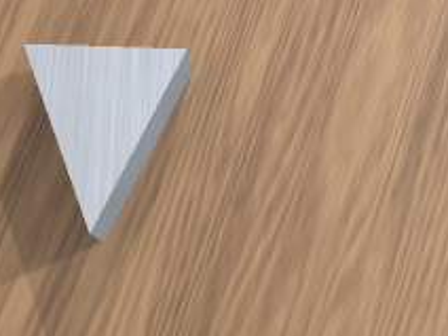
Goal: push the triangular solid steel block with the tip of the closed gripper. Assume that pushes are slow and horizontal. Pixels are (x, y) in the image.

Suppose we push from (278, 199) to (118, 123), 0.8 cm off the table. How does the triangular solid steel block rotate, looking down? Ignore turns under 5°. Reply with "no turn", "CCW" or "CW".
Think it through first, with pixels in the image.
In the image, it goes mostly left.
The center of mass is at (106, 116).
The push's line passes through the center of mass.
Pushing left, through the center of mass, slides it with almost no turn.
Answer: no turn
